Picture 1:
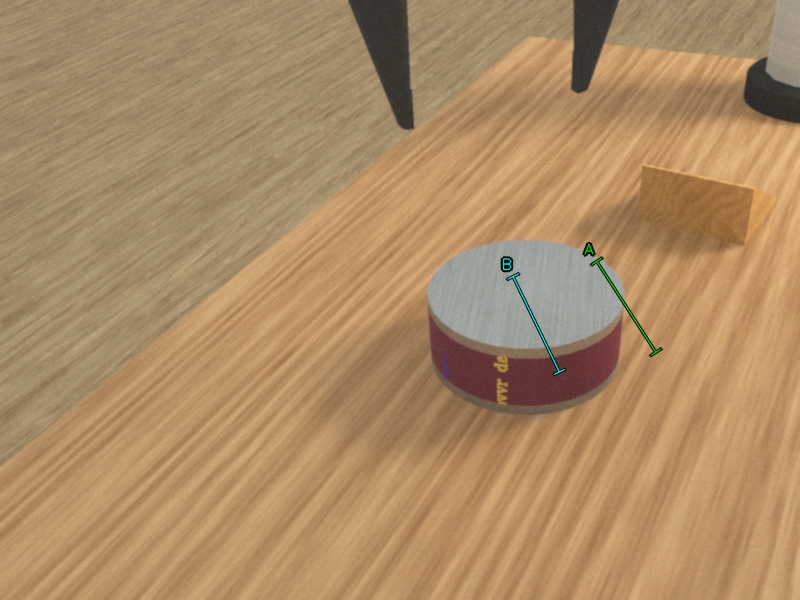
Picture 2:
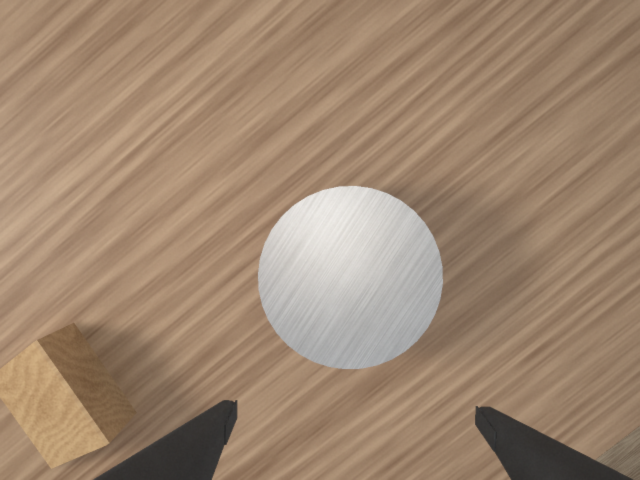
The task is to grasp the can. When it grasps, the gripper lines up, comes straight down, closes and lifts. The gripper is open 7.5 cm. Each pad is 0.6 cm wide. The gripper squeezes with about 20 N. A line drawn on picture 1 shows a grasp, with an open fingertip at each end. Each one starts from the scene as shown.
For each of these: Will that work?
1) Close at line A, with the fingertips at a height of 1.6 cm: No.
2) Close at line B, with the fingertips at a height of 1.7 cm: No.
